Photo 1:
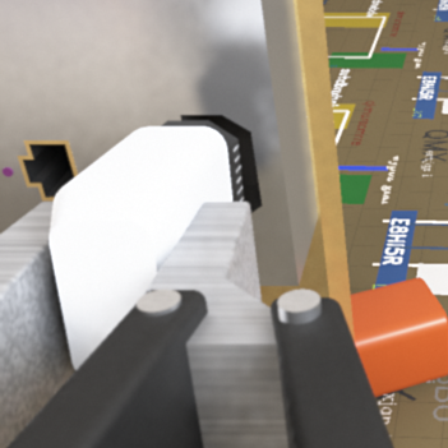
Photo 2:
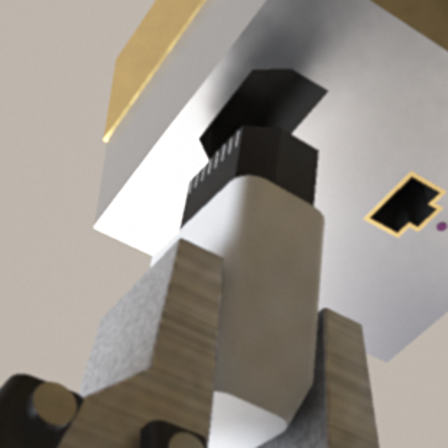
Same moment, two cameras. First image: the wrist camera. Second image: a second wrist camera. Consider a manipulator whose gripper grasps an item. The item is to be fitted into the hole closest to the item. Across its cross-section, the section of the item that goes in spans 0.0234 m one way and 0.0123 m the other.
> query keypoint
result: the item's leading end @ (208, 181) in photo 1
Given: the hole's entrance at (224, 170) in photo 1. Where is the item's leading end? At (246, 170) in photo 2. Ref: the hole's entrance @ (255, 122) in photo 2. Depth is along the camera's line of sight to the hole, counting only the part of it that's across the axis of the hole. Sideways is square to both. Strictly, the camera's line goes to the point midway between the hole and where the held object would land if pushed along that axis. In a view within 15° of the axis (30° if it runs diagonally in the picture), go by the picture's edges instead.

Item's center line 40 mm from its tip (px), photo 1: (135, 274)
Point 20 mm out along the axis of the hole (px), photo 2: (259, 197)
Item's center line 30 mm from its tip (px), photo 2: (223, 319)
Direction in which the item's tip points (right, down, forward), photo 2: [0.11, -0.77, 0.63]
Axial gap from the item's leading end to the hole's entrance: 10.0 mm
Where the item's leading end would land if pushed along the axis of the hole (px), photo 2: (245, 134)
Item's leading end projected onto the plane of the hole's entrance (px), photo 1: (222, 156)
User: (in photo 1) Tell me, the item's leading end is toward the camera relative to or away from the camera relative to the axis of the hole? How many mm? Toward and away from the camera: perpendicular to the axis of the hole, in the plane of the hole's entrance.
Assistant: Toward, 2.7 mm
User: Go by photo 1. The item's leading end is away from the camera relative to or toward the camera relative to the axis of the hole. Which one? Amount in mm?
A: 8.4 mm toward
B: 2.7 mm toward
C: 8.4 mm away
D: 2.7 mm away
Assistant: B
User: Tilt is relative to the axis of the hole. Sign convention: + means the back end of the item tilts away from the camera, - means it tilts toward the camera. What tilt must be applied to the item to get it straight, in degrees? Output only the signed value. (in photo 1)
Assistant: +10
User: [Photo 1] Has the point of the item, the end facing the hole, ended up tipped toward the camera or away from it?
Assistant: Away from it
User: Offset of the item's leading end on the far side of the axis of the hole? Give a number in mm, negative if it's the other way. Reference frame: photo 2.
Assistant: 2.4
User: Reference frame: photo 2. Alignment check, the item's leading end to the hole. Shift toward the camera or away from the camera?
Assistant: Toward
